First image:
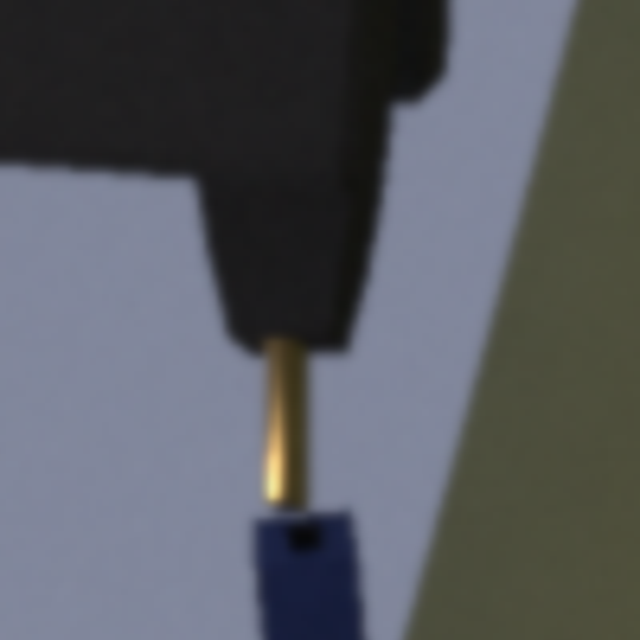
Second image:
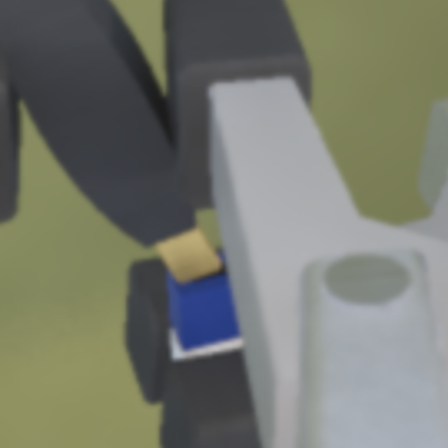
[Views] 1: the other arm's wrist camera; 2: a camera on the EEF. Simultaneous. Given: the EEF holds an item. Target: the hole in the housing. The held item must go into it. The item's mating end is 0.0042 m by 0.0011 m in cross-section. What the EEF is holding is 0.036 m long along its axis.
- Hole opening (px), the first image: (304, 536)
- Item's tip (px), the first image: (287, 508)
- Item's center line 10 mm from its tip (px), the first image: (289, 255)
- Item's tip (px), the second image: (199, 272)
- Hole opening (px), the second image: (211, 271)
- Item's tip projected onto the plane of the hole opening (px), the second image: (199, 279)
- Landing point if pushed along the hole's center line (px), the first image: (289, 529)

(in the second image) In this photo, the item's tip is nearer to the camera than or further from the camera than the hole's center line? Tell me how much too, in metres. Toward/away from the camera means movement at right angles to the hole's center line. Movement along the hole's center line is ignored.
0.0009 m nearer

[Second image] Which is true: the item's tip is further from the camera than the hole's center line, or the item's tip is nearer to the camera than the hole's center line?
Nearer

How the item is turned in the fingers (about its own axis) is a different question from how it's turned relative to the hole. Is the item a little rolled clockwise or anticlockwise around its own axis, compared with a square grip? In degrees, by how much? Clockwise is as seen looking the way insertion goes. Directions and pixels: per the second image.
0.5° clockwise

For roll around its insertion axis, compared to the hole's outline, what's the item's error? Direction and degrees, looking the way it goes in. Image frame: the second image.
Clockwise 11.0°

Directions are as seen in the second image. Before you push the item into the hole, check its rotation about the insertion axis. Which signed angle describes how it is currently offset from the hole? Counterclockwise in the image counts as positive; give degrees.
-11.0°

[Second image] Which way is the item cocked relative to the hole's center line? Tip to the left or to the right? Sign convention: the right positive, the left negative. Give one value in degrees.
20.7

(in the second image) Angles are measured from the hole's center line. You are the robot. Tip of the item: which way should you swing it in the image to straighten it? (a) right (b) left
b

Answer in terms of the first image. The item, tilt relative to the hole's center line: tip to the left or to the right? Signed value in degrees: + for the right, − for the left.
-5.8

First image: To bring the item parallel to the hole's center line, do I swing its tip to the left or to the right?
Right
